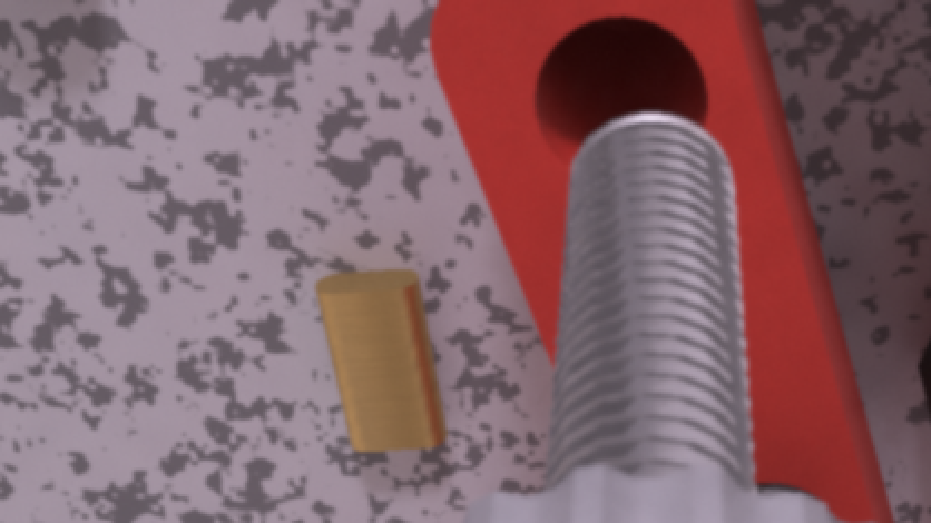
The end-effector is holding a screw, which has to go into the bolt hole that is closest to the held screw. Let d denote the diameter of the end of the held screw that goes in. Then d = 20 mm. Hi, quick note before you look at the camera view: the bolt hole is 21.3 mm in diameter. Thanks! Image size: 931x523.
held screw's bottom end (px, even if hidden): (651, 185)
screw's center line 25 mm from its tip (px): (650, 302)
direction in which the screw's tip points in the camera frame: [0.00, -0.69, 0.73]
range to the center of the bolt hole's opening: 20.7 cm
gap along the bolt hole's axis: 12.4 mm
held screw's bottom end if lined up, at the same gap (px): (619, 143)
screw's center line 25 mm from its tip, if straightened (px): (651, 283)
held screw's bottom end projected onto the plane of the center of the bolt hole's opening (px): (652, 144)

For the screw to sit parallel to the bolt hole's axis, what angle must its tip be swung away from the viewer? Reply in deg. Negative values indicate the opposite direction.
5

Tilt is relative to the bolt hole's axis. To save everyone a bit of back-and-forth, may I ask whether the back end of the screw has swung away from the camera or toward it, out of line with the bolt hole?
Away

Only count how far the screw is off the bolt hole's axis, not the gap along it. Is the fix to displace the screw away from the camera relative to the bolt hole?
No

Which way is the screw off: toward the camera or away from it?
Away from the camera, 5.1 mm.
